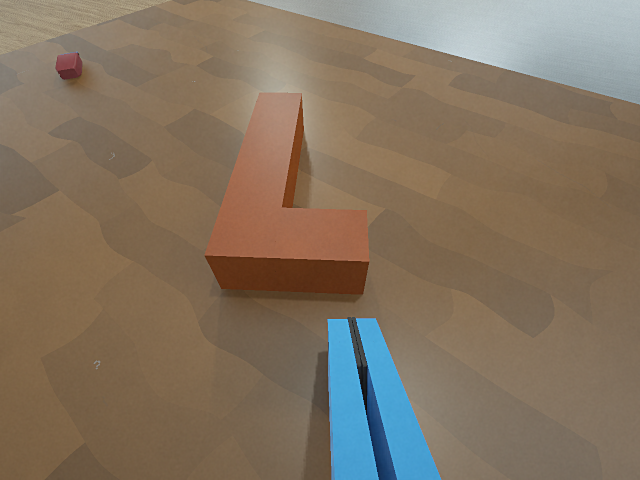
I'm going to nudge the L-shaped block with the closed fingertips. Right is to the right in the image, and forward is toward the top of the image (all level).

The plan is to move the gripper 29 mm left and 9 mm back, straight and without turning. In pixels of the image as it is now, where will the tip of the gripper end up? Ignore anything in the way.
(269, 370)

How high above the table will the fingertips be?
14 mm

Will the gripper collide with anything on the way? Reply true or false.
false

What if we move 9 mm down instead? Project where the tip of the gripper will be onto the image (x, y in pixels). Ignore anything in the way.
(350, 353)
